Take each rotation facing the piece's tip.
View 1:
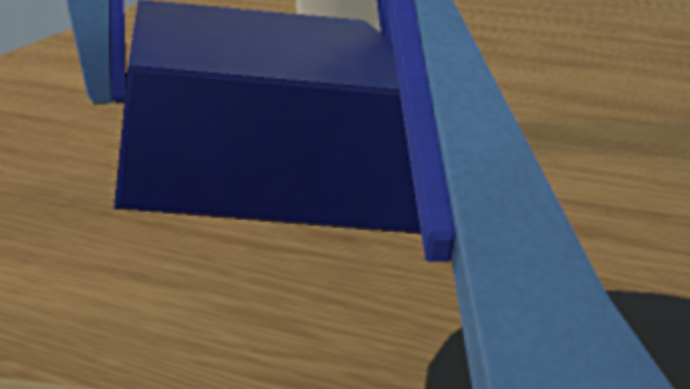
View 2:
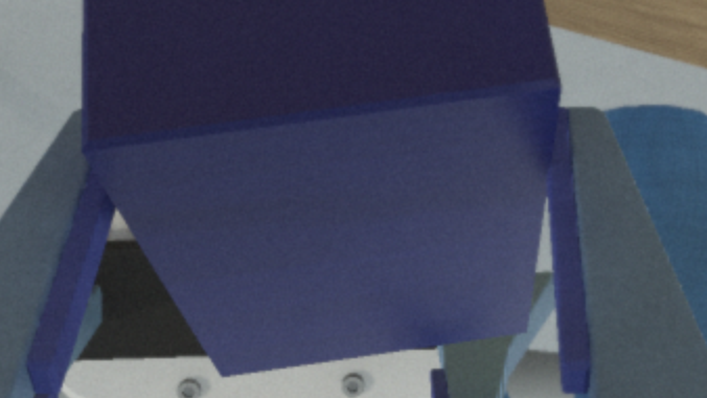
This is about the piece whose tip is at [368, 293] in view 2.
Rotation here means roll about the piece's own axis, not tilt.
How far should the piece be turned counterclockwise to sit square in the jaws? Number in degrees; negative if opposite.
8

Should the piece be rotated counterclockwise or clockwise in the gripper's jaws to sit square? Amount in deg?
Counterclockwise, 8 deg
